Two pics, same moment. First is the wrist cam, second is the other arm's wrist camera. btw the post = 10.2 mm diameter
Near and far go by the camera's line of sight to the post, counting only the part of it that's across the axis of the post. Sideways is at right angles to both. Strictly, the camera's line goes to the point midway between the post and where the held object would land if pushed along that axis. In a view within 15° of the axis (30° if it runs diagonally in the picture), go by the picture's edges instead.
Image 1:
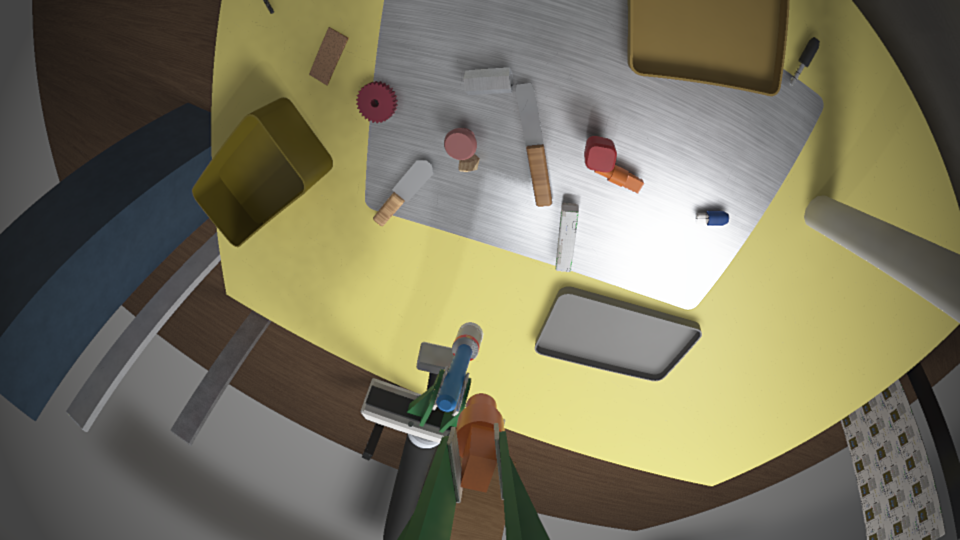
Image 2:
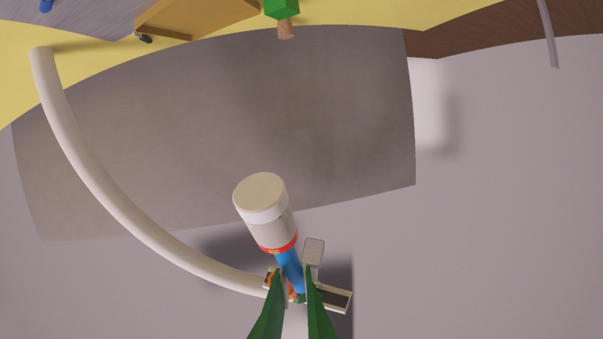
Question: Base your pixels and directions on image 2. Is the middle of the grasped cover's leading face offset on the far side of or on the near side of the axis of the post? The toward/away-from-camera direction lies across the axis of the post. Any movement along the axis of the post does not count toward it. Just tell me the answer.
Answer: far side
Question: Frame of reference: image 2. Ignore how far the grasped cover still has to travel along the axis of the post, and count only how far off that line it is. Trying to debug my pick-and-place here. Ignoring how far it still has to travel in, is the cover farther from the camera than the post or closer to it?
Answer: Farther
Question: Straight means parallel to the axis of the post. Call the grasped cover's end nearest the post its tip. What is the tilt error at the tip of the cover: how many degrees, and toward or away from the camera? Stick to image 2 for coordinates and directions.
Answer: 10° toward the camera
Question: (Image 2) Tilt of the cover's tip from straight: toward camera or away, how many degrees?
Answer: Toward, 10°
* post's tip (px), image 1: (445, 405)
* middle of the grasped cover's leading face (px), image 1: (481, 406)
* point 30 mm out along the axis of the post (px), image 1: (432, 442)
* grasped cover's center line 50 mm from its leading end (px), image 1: (478, 464)
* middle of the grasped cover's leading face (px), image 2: (277, 280)
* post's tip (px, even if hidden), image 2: (301, 287)
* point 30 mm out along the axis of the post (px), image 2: (307, 299)
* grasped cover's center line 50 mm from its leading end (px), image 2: (289, 290)
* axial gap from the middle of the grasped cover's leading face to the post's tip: 2.9 mm
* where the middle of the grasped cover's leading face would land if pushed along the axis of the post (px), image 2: (276, 278)
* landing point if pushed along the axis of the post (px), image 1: (481, 403)
